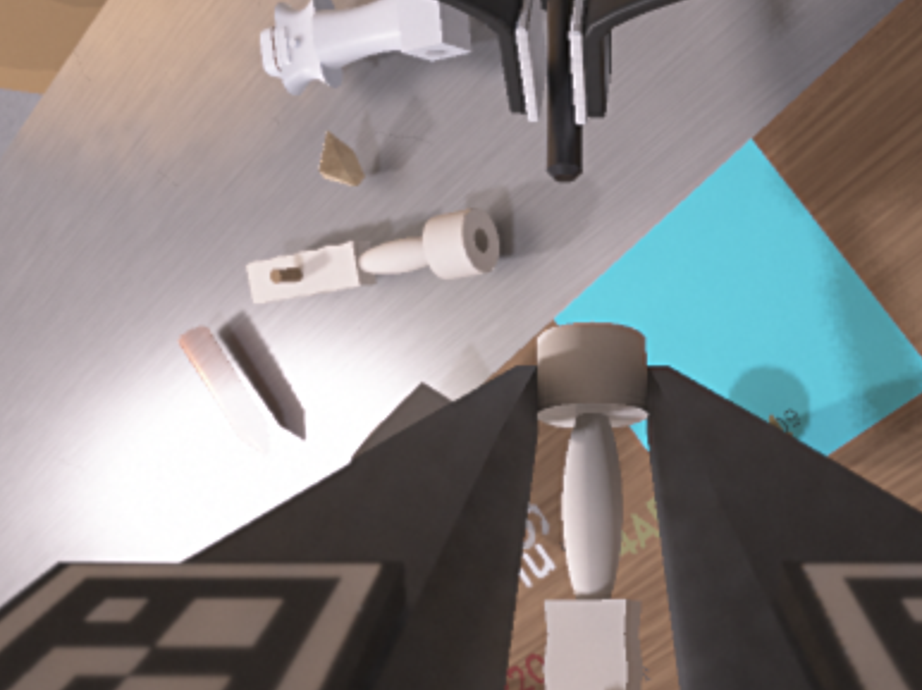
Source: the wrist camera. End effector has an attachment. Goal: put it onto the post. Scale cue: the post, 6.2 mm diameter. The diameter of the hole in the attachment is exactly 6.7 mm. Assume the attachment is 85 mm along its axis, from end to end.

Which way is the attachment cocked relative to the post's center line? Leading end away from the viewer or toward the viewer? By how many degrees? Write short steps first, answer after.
If it were straight, the attachment would be seen about 77° from end-on
It's seen about 72° from end-on
Its back end leans 77 - 72 = 5° toward the viewer, so its leading end points away from the viewer
So: 5 degrees away
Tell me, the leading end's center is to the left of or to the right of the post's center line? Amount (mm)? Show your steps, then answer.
Leading end at (592, 339), post at (564, 178)
Gap along the axis ≈ 27.5 mm
Pushed straight on, it lands at (592, 178)
Its miss has a component of 27.5 px to the right
Scale that way ≈ 5.98 px/mm
Offset = 27.5 / 5.98 = 4.6 mm
So: 4.6 mm right
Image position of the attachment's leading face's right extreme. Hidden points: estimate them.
(646, 339)
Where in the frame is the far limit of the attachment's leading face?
(591, 355)
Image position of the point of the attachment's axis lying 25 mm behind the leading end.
(592, 492)
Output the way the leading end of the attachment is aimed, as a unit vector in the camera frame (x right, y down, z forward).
[-0.01, -0.97, 0.25]
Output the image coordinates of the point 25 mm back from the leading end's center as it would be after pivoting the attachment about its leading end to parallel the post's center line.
(592, 493)
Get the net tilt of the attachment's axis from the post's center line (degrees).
5
